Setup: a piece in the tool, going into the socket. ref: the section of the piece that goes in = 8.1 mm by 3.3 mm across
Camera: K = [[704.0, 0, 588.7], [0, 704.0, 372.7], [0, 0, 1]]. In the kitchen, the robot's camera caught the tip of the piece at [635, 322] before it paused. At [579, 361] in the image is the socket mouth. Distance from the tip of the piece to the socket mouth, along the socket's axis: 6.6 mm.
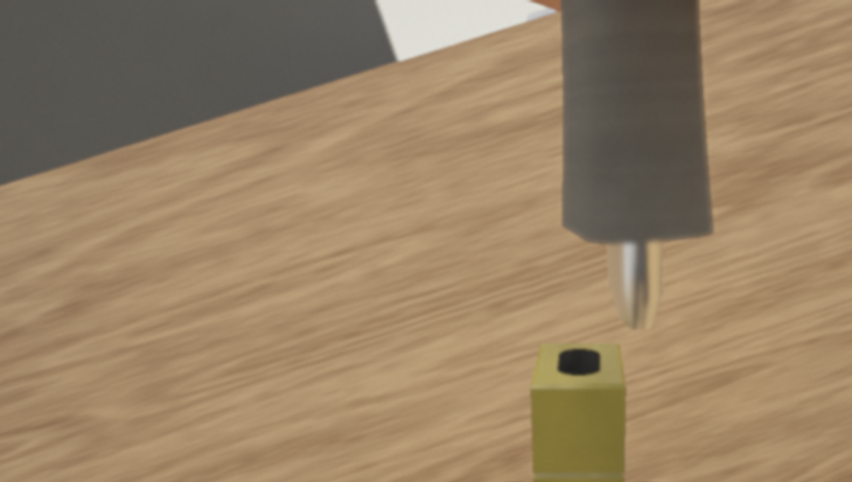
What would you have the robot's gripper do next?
Swing the piece's rear end 3° to the right, pivoting on its tip. Roll it 14° clockwise, as seen from its rear end. Move the piece 5.4 mm to the left and 8.9 mm further from the camera. Then guide it straight in.

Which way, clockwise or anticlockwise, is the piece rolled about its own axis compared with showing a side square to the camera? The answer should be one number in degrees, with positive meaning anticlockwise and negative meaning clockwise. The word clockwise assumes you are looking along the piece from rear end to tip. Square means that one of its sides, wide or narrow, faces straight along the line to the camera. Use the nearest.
17

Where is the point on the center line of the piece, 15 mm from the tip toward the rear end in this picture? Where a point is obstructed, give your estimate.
[630, 144]

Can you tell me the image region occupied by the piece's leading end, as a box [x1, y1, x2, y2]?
[619, 315, 652, 329]

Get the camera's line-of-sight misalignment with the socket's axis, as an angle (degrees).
72

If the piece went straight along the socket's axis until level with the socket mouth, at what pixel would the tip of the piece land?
[634, 392]
